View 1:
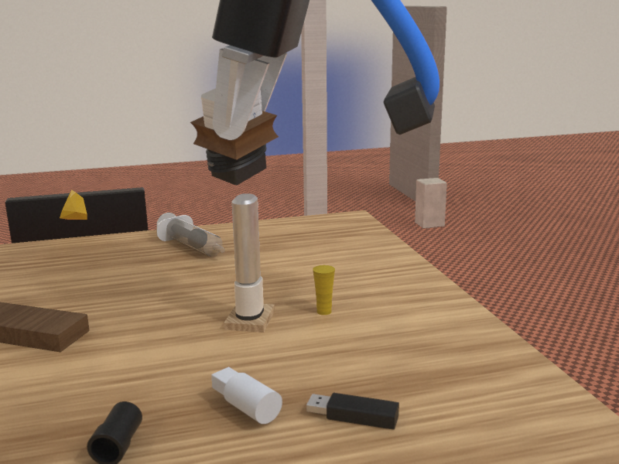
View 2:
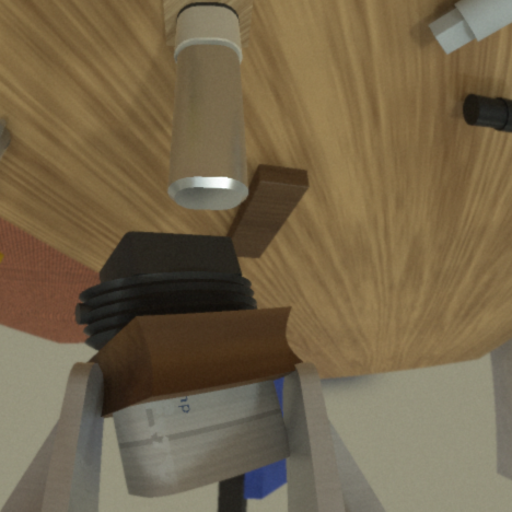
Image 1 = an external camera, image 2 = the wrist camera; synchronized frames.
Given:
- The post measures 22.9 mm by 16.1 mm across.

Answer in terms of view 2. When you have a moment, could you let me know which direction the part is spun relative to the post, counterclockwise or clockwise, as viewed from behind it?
Clockwise
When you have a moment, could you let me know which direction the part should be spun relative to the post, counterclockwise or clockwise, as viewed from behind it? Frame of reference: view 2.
Counterclockwise
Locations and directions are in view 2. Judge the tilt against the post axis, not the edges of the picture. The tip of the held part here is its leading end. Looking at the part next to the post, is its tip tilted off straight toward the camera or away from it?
Its tip is tilted off away from the camera.
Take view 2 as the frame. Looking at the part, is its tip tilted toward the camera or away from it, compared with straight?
away
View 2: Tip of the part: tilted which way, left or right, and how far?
14.3° to the left
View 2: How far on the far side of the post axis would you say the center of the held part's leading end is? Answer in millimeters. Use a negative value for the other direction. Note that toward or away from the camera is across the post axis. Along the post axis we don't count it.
+6.8
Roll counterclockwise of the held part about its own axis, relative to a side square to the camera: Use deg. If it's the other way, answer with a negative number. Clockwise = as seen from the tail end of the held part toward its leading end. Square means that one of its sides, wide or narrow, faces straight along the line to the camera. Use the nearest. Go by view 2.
-30.2
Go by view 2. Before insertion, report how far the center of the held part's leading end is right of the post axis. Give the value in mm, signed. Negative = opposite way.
-11.7
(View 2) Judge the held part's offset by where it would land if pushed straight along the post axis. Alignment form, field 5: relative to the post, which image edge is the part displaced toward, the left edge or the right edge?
Left edge
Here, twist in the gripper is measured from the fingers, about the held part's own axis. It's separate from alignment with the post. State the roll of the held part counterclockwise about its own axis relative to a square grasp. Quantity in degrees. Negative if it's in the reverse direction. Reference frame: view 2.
-29.1
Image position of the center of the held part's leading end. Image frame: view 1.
[239, 171]
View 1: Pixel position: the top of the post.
[244, 197]
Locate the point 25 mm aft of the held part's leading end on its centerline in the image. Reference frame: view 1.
[236, 139]
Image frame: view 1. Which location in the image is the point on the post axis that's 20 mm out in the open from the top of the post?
[243, 168]
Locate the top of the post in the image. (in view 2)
[208, 199]
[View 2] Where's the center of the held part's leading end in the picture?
[164, 255]
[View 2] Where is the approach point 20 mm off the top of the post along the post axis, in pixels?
[207, 265]
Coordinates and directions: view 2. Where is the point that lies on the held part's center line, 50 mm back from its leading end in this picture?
[204, 436]
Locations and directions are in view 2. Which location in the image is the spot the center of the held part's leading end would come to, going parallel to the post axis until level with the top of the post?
[166, 209]
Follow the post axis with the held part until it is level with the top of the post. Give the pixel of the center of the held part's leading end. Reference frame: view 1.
[240, 192]
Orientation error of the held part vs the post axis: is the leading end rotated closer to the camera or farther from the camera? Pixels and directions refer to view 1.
Farther
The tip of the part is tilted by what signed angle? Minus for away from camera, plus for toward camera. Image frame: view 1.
-14.2°
